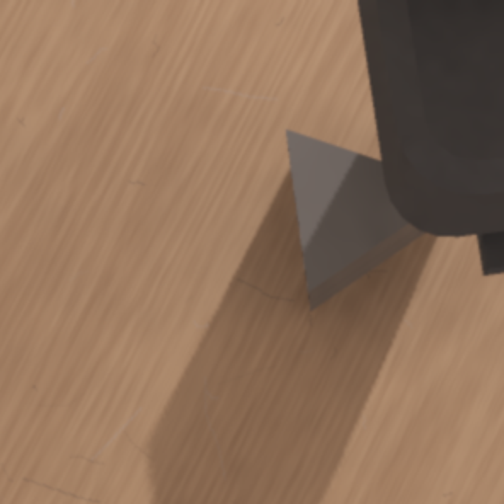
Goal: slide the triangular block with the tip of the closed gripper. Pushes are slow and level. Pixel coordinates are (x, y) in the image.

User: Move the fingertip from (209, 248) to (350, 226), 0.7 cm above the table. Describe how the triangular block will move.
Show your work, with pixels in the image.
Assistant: In the image, it goes mostly right.
The center of mass is at (350, 218). Projected to the push's height, it's at (349, 227).
The push's line passes through the center of mass.
Pushing right, through the center of mass, slides it with almost no turn.
Answer: It slides along with almost no turn.
